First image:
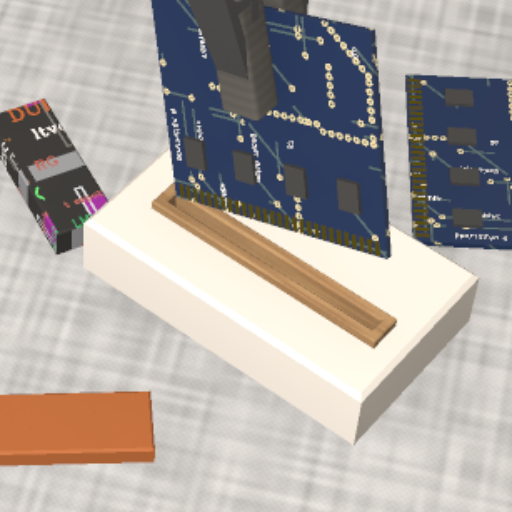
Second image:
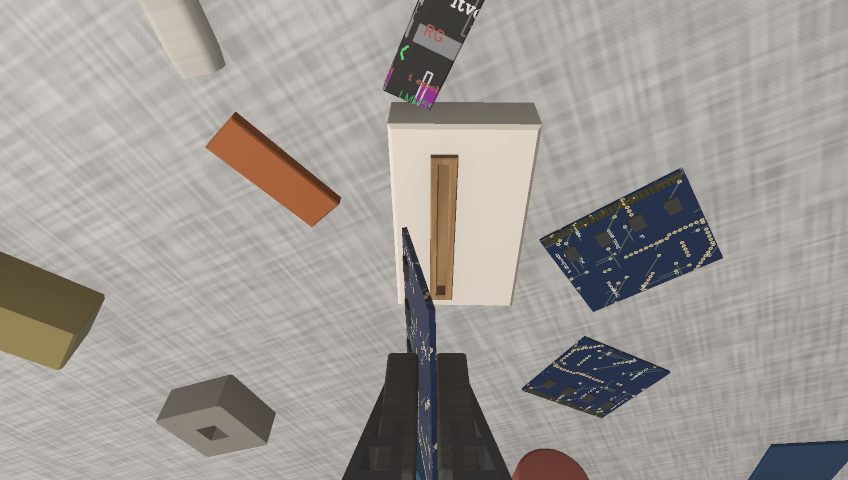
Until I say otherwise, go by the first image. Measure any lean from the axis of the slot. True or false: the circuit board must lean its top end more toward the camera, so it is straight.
True
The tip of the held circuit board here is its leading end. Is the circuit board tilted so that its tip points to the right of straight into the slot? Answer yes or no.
yes
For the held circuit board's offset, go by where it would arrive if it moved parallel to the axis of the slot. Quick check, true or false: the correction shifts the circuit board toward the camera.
False
